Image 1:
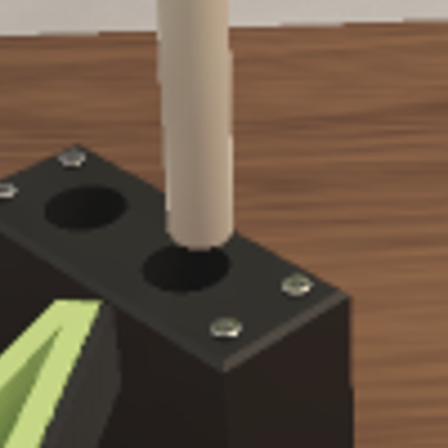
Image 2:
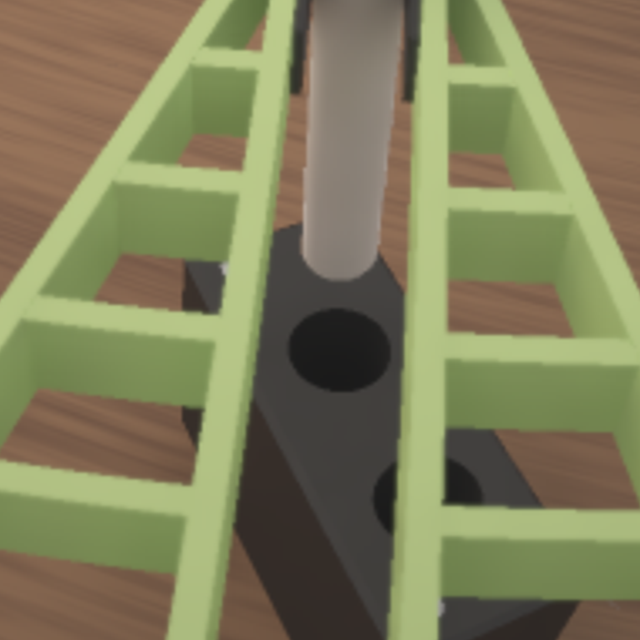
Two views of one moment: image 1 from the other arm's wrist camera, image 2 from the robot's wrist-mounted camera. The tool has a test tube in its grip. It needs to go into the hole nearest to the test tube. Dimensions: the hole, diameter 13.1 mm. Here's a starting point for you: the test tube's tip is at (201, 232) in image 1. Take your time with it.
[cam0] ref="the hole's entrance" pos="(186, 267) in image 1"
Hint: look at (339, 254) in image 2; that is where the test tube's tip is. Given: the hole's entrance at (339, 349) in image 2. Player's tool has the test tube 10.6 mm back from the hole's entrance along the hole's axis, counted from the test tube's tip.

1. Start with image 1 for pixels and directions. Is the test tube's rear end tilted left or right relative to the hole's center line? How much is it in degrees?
2 degrees right
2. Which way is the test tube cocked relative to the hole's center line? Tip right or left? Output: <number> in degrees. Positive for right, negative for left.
-2
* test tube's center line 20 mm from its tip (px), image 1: (196, 108)
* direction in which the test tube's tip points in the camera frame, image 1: [-0.02, 0.85, 0.53]
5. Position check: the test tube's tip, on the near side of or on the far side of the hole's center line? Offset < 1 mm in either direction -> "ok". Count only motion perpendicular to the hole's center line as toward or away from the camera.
near side
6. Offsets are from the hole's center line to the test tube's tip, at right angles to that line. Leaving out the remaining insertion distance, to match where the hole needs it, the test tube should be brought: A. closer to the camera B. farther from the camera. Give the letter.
B
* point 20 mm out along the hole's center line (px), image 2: (354, 255)
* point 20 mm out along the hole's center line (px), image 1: (175, 151)
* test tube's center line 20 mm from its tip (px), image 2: (347, 147)
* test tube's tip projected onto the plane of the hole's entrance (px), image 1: (206, 292)
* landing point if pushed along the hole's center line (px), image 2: (331, 302)
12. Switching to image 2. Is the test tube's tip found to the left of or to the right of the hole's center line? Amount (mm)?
2 mm left
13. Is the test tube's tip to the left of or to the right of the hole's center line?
left
